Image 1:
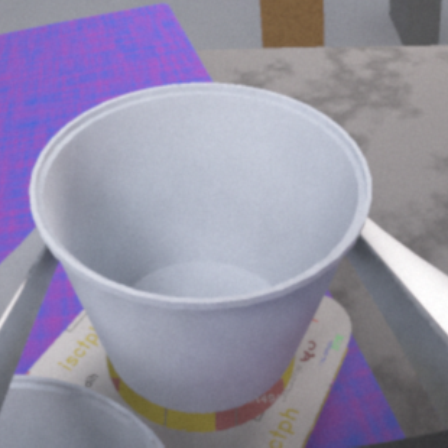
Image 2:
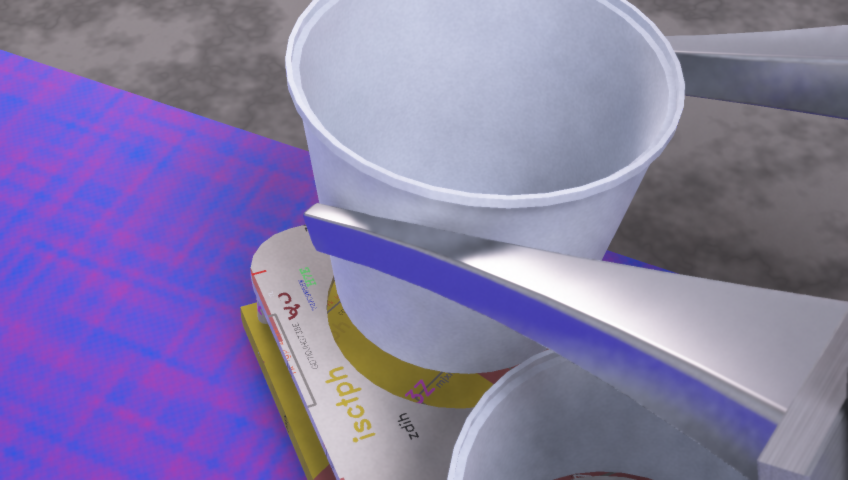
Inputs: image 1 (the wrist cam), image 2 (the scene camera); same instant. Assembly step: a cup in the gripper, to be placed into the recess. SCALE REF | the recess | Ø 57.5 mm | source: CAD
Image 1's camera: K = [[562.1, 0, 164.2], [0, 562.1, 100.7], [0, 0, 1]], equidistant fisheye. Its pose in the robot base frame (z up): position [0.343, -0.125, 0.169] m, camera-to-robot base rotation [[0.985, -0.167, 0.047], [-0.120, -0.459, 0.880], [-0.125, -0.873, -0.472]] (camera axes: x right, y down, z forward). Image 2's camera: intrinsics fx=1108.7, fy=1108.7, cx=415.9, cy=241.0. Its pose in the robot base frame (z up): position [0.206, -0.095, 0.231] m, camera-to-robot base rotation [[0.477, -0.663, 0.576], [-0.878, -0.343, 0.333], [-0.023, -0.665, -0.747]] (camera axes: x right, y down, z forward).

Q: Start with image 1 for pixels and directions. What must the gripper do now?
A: It's lined up and straight, so guide it straight in.
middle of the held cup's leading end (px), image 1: (201, 329)
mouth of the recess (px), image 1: (200, 348)
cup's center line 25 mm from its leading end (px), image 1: (201, 273)
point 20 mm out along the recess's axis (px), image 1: (201, 309)
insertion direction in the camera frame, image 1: [0.04, 0.85, 0.52]
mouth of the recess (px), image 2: (450, 306)
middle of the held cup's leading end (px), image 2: (457, 275)
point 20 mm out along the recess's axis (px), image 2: (458, 247)
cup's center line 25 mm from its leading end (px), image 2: (467, 195)
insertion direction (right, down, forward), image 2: [-0.06, 0.69, 0.72]
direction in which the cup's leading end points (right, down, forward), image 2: [-0.06, 0.69, 0.72]
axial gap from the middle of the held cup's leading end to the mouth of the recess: 11.3 mm
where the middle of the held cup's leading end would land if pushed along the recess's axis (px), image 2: (452, 308)
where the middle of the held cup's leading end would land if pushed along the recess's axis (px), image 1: (201, 350)
